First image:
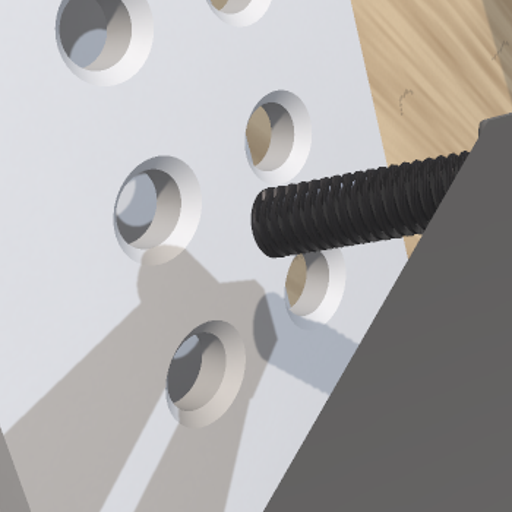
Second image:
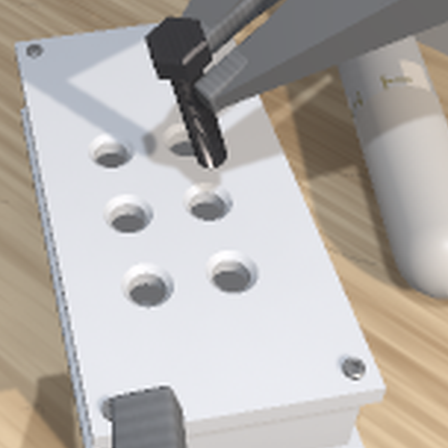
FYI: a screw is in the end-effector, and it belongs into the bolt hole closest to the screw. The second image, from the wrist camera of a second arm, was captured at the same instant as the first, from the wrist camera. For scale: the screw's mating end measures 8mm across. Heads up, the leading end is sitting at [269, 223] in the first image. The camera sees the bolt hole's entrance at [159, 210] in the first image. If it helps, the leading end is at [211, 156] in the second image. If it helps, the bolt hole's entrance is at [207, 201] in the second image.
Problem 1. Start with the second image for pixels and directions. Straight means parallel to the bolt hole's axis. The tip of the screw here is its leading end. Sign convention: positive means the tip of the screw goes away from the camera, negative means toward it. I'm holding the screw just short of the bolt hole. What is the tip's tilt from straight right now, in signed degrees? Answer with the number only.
12

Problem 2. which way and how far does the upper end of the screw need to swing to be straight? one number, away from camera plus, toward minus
+12°

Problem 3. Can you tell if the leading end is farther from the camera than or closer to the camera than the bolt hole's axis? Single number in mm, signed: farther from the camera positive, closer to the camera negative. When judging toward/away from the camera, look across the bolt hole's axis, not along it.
+0.1

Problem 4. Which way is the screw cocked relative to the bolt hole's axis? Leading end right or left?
Right
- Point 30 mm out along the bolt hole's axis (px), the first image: [358, 232]
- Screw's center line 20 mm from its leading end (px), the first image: [434, 194]
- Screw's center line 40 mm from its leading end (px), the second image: [182, 61]
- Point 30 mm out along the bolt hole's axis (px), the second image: [214, 122]
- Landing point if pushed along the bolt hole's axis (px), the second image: [207, 201]
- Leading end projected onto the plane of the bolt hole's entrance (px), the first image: [159, 210]
